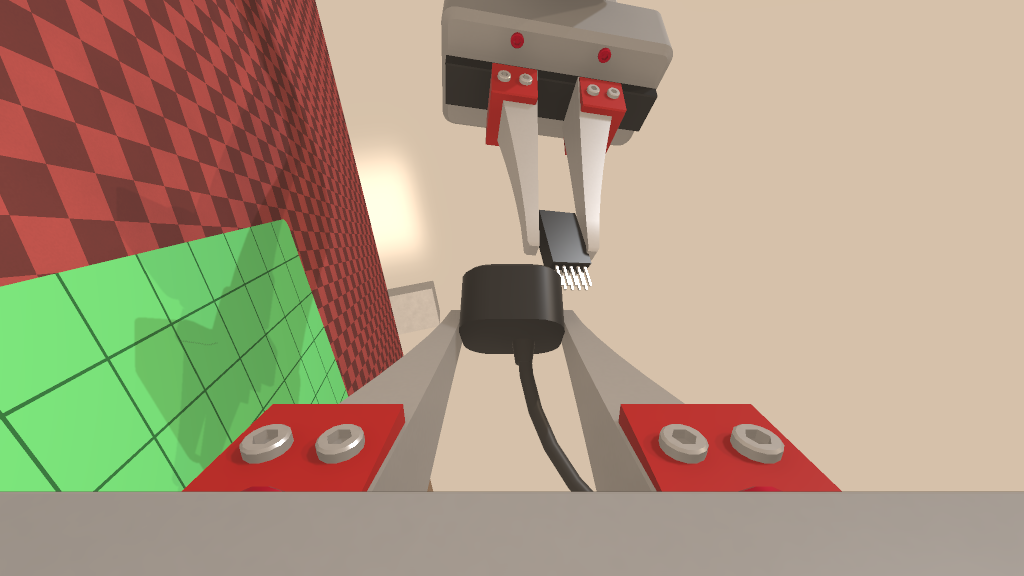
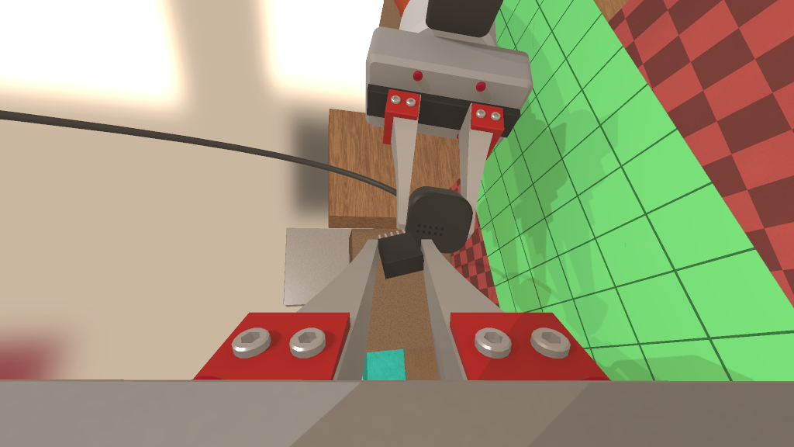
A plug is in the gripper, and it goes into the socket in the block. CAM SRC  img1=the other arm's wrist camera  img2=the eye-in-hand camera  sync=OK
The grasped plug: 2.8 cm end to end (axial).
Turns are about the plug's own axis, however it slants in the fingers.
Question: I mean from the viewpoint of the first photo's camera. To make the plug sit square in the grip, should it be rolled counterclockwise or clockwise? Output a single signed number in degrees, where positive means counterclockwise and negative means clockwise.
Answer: +10
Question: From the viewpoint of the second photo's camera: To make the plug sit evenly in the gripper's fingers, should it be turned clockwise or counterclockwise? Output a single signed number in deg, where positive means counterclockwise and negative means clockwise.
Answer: -10
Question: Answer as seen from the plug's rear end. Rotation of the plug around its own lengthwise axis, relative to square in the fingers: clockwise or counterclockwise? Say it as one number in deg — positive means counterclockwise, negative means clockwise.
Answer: +10
